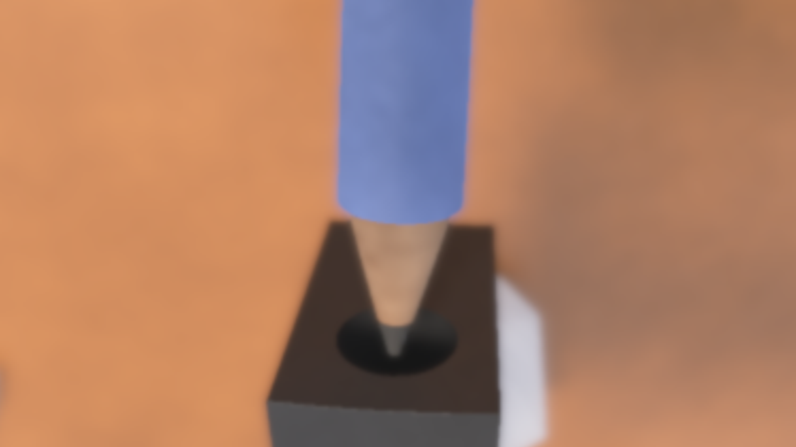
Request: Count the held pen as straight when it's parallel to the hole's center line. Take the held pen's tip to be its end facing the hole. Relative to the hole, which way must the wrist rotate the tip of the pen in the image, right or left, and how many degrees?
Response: Right, 3 degrees

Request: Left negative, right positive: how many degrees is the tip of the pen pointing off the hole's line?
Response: -3°

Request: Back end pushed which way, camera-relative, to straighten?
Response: Toward the camera.

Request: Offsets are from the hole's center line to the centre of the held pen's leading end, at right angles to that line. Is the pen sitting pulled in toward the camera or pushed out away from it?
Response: Pulled in toward the camera, 2.3 mm.

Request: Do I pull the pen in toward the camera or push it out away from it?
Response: Push it out away from the camera, 2.3 mm.

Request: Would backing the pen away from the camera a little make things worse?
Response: No
